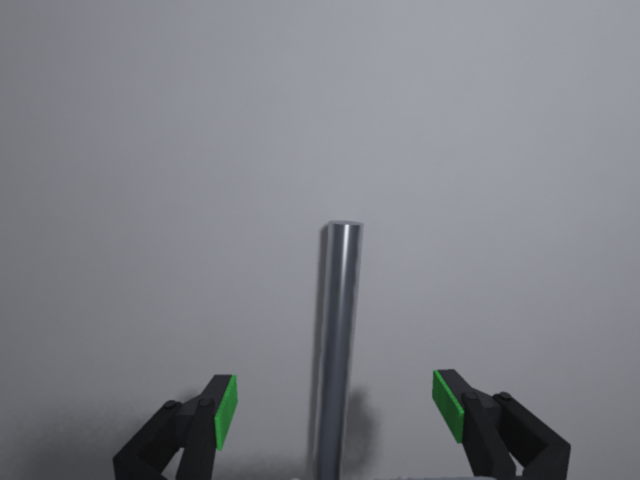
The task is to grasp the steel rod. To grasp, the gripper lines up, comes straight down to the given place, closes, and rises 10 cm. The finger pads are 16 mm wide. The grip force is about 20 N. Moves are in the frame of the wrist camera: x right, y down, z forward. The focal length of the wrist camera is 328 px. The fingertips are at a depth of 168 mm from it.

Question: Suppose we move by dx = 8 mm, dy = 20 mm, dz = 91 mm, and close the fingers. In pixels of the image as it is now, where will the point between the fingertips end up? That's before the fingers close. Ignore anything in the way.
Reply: [340, 360]

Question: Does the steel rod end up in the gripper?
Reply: Yes

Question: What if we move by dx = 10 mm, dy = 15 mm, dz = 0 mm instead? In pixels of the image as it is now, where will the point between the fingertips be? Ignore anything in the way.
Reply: [354, 415]

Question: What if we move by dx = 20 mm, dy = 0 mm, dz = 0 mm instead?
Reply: [373, 385]

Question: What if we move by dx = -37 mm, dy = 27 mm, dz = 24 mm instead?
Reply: [269, 413]

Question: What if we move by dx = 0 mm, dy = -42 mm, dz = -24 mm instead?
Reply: [337, 315]

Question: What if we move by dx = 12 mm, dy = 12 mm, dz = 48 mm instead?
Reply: [350, 371]

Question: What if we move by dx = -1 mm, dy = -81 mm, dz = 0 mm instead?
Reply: [334, 226]
